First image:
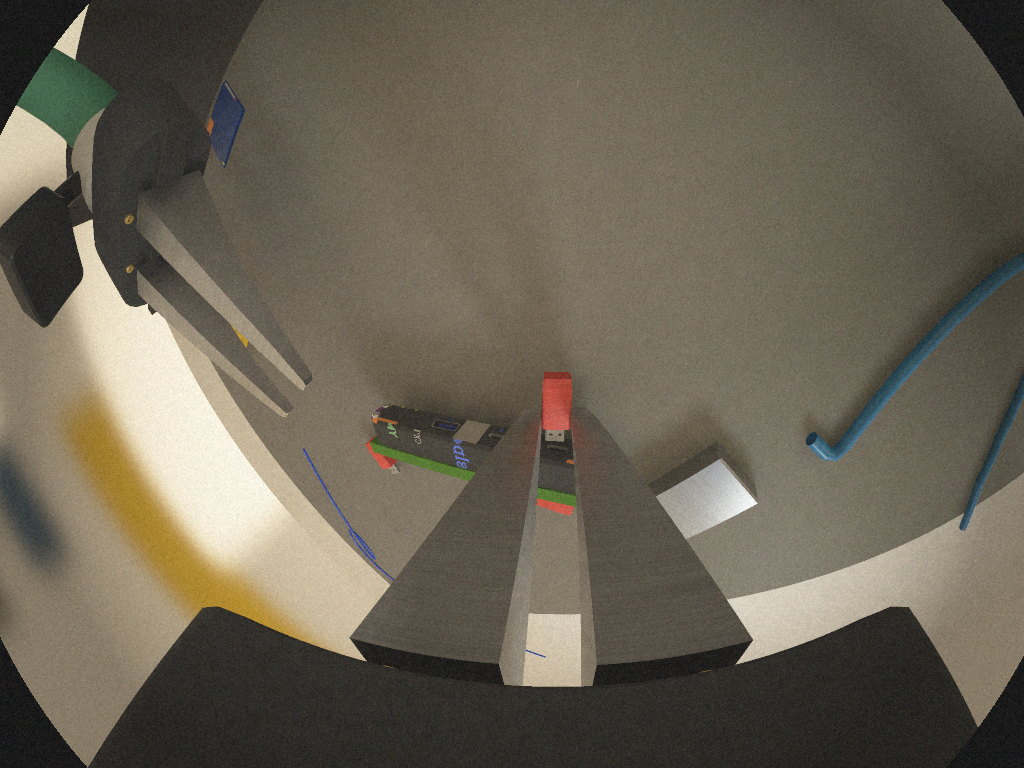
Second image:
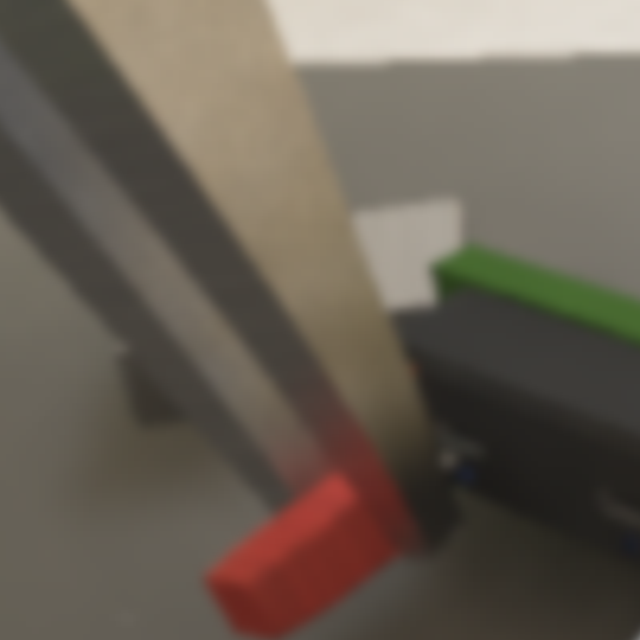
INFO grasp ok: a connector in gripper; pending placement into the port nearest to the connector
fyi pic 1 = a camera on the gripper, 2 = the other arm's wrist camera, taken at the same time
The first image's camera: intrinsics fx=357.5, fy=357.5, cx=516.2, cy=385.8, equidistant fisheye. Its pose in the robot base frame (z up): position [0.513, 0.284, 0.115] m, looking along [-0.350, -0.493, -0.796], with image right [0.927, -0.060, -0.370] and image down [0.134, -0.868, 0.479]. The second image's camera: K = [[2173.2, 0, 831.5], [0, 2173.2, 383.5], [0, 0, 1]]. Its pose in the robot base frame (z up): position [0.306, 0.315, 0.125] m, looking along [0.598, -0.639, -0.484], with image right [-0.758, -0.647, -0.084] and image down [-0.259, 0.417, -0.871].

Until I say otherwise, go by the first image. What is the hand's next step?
Tilt the connector's rear end 2° left and 7° towards the camera, pivoting on its leading end. Turn it 17° clockwise, as seen from its rear end. Move the connector 1 mm right and 1 mm towards the camera. Then guide it straight in.
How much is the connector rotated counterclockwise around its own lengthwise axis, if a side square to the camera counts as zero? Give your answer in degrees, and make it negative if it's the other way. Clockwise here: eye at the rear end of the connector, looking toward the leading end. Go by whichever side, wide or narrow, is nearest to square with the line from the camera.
2
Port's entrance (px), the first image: (557,447)
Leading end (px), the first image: (555,440)
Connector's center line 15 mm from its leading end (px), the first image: (556,407)
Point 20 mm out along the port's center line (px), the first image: (557,407)
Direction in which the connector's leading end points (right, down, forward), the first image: [0.01, 0.92, 0.39]
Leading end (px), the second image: (440,459)
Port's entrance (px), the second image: (458,439)
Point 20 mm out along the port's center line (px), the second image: (315,521)
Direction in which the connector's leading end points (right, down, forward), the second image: [0.63, -0.53, 0.57]
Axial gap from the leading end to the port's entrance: 4 mm
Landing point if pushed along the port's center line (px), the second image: (464,445)
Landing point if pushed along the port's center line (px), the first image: (555,446)
